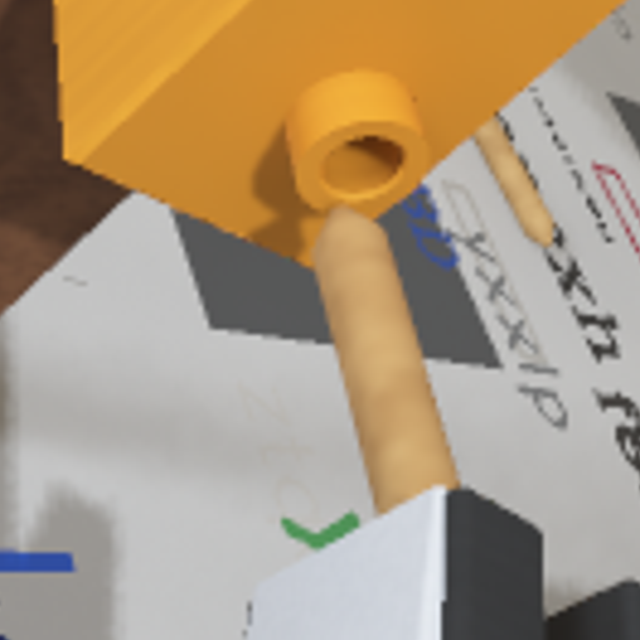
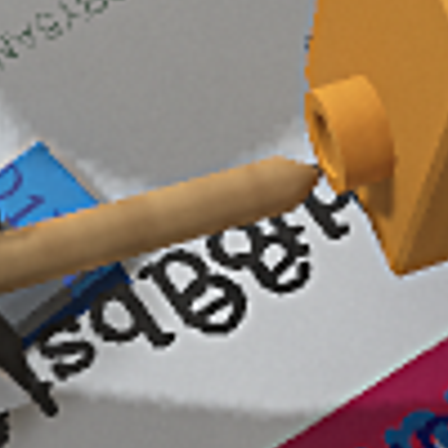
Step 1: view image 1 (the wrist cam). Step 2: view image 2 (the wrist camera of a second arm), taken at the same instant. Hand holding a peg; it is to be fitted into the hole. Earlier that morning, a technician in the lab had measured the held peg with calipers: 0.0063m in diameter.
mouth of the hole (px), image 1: [363, 168]
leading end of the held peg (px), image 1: [340, 214]
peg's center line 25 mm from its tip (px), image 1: [409, 465]
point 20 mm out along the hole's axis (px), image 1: [411, 371]
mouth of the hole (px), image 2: [324, 143]
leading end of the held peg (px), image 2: [317, 174]
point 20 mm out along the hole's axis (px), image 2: [145, 201]
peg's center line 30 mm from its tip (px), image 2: [51, 249]
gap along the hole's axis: 1 mm
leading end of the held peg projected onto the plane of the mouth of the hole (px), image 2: [324, 172]
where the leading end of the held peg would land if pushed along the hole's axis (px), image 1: [339, 206]
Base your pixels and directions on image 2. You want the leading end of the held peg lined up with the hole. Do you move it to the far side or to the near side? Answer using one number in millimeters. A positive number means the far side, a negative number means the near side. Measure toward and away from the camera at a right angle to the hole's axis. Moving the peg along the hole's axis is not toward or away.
-4
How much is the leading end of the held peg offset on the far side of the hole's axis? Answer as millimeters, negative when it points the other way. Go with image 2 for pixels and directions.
4
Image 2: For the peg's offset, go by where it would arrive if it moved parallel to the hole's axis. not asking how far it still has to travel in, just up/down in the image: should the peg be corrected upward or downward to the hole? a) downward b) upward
b
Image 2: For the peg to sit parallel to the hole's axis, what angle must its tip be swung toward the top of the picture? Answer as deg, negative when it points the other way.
2
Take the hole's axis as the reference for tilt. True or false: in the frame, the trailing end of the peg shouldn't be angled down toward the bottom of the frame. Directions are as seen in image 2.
False
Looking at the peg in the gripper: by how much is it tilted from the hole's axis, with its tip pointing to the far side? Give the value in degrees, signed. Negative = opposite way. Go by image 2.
3
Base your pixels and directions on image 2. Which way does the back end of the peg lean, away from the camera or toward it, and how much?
Toward the camera, 3 degrees.
